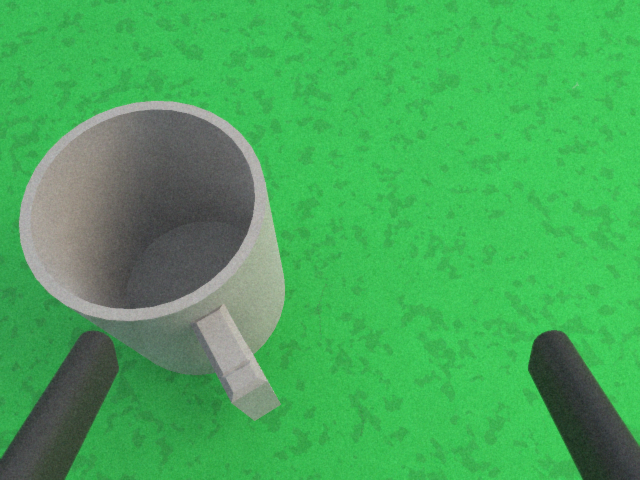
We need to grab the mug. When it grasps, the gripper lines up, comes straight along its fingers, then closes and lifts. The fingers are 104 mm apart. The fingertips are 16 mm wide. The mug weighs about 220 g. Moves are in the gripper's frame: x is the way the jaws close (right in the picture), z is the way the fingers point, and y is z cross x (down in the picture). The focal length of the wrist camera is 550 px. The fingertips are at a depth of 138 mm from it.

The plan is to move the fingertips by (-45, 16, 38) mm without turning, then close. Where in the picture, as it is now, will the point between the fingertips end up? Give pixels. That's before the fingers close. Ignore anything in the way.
(184, 319)

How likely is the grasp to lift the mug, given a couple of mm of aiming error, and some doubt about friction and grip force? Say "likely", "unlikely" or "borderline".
likely
